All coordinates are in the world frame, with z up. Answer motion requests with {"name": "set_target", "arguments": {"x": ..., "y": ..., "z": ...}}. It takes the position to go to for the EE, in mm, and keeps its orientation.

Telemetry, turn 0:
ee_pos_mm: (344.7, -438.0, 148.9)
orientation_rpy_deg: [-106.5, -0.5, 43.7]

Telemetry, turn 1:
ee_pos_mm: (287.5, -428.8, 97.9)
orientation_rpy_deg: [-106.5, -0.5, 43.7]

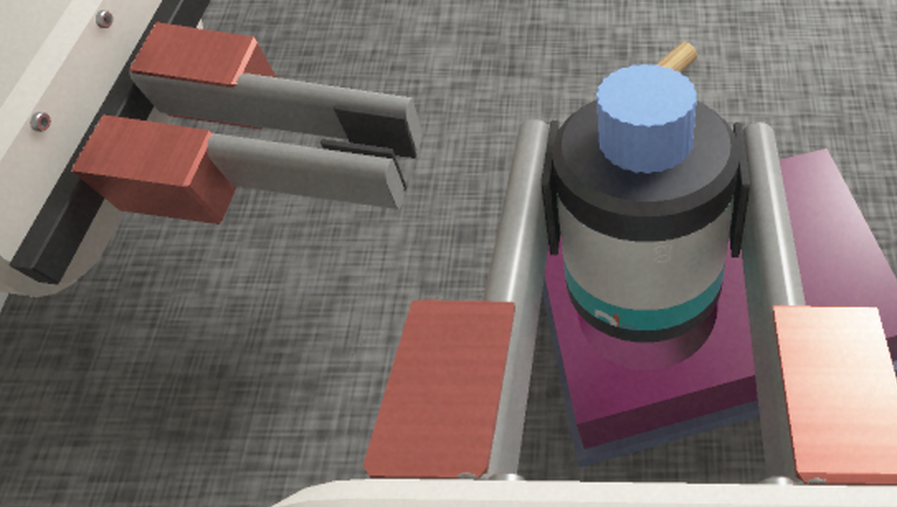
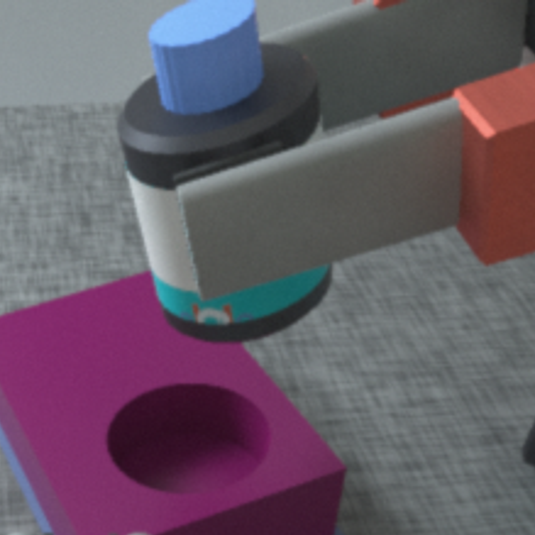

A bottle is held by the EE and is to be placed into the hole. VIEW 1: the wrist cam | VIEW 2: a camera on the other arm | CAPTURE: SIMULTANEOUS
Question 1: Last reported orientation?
[-106.5, -0.5, 43.7]
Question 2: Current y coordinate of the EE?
-428.8
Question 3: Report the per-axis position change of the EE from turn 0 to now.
(-57.2, 9.2, -51.0)
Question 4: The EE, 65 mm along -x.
{"name": "set_target", "arguments": {"x": 222.5, "y": -428.8, "z": 97.9}}
